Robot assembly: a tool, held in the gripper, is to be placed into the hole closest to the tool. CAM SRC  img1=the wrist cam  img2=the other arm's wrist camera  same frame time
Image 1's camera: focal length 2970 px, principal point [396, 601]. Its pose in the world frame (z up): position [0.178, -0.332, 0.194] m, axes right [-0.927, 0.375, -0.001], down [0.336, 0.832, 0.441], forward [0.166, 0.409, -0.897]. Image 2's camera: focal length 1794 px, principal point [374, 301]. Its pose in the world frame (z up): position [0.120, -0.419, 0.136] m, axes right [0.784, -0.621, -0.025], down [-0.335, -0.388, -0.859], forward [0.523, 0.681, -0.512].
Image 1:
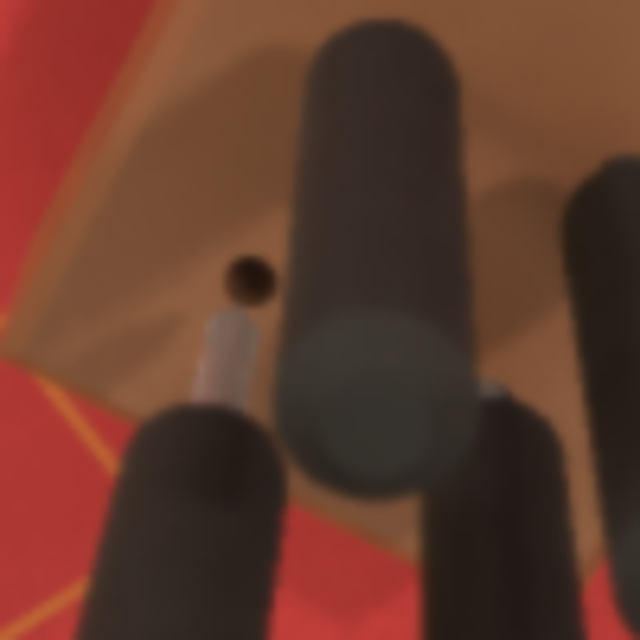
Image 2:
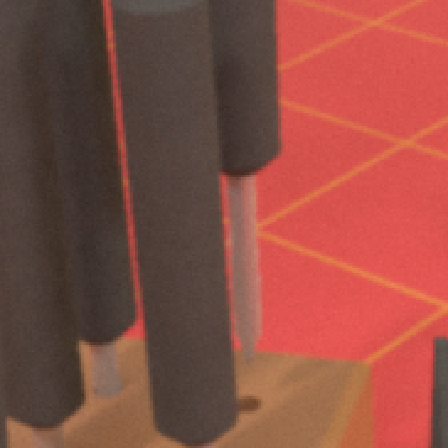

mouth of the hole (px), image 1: [251, 282]
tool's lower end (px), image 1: [237, 308]
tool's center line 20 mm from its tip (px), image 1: [212, 434]
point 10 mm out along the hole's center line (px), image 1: [243, 341]
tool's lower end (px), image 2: [249, 364]
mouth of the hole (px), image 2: [247, 404]
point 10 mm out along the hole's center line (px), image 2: [241, 328]
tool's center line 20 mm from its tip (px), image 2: [241, 205]
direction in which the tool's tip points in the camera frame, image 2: [0.00, 0.85, 0.53]
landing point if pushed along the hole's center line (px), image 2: [252, 405]
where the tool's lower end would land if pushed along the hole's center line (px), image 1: [242, 276]
